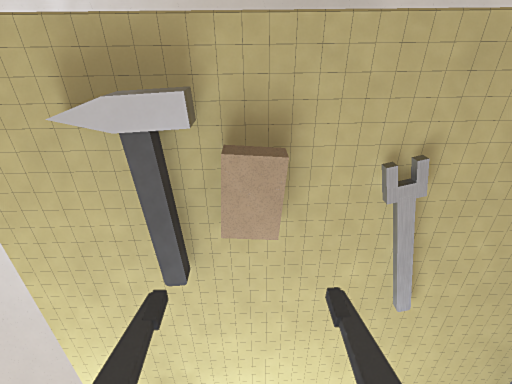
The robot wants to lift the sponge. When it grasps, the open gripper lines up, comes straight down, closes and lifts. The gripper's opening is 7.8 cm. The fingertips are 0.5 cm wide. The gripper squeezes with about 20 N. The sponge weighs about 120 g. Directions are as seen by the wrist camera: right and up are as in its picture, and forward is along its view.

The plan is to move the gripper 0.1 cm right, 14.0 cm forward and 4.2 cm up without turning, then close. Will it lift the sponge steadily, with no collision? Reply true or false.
true

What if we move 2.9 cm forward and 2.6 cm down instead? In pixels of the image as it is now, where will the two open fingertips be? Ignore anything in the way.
[184, 319] and [313, 317]

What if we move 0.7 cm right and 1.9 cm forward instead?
[191, 281] and [328, 279]

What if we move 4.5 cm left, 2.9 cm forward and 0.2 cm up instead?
[109, 272] and [239, 271]

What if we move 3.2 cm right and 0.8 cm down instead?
[233, 309] and [389, 307]

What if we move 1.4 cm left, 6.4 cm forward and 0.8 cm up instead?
[177, 249] and [284, 249]

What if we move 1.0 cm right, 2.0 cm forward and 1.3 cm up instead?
[197, 257] and [334, 255]

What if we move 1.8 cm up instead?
[167, 256] and [325, 255]
